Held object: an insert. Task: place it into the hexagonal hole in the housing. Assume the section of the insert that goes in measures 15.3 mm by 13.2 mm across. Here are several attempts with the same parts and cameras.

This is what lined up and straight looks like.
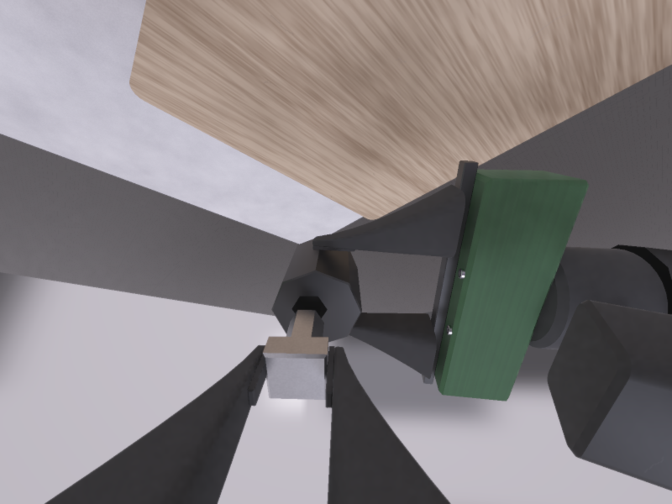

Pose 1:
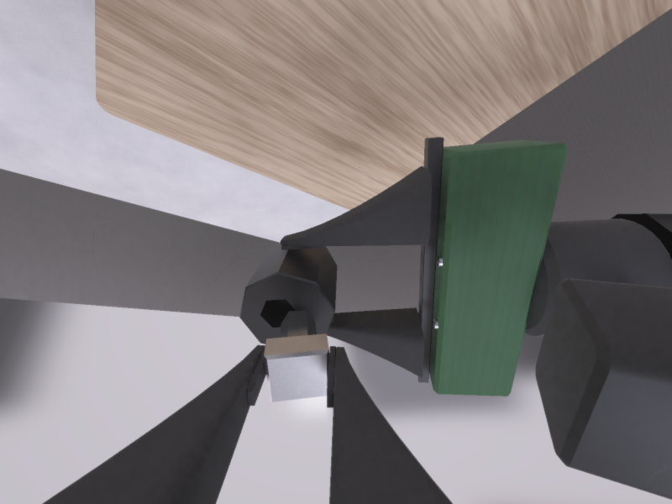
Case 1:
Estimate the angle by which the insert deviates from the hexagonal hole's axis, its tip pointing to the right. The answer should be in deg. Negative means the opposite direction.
-8
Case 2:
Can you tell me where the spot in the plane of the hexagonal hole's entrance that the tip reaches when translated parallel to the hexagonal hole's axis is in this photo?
x=298, y=320

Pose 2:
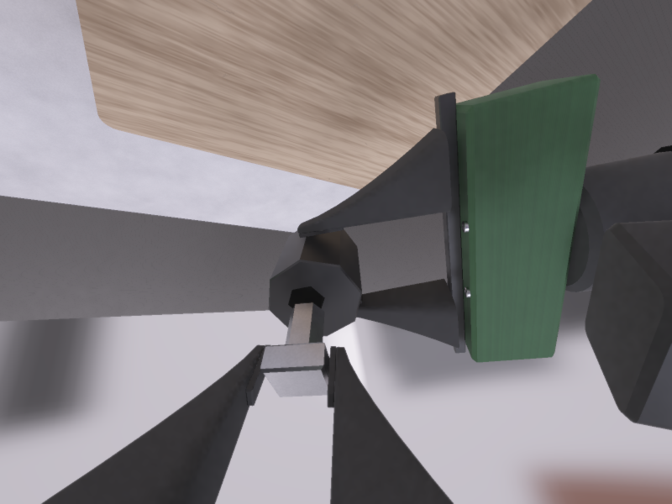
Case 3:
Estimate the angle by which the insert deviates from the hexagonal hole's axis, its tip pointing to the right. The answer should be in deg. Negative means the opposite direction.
-3
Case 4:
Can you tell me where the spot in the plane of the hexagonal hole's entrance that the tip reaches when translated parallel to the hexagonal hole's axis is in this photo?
x=308, y=306

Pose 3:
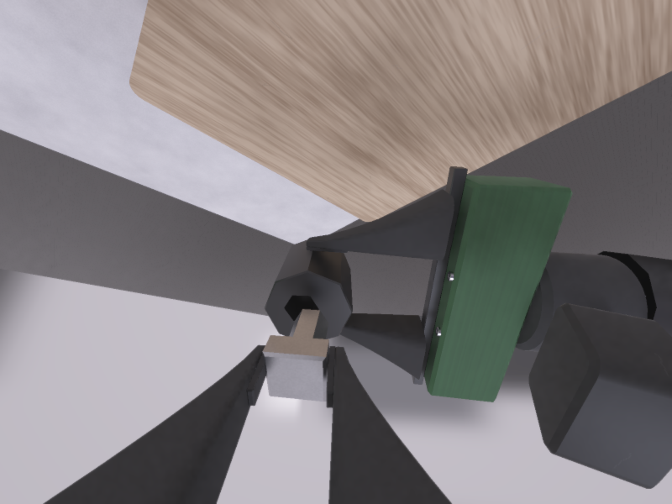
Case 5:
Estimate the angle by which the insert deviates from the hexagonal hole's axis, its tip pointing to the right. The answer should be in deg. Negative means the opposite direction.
4
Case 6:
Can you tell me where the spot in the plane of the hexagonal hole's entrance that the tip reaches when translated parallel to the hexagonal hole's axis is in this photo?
x=314, y=306

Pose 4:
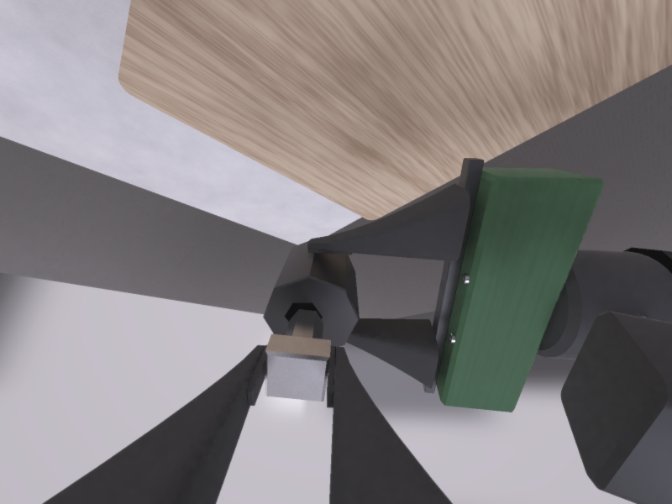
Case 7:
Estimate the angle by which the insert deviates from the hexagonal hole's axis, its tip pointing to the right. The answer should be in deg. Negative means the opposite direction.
0
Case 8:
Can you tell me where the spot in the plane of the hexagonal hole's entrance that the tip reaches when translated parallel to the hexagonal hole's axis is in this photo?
x=307, y=320

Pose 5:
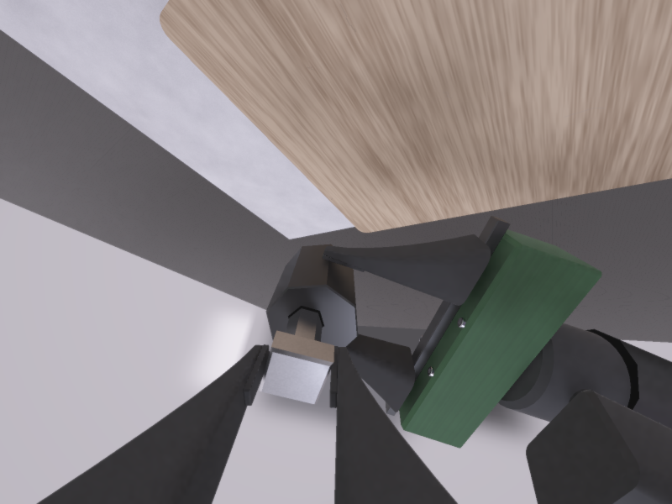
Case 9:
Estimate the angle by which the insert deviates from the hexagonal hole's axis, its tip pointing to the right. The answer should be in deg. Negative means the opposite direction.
0
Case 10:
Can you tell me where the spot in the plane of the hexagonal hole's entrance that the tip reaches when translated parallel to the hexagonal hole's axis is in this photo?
x=306, y=320

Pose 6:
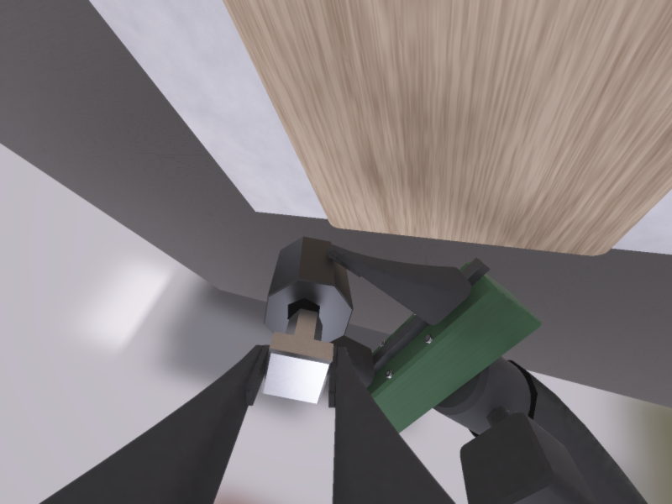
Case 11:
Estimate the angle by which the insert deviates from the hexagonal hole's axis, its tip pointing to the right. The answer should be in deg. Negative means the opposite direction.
5
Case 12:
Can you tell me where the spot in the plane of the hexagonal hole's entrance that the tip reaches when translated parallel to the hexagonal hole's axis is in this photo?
x=306, y=311

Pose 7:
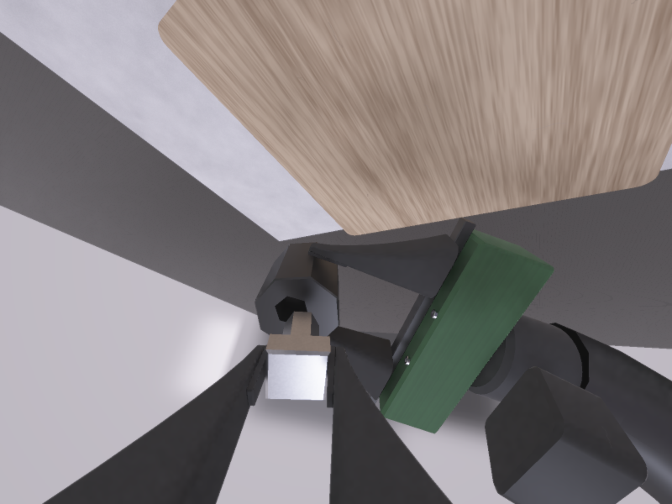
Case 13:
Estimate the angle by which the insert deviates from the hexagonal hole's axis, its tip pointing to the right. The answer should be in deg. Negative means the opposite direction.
-3
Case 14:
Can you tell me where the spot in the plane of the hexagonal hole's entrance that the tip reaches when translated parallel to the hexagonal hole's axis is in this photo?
x=304, y=308
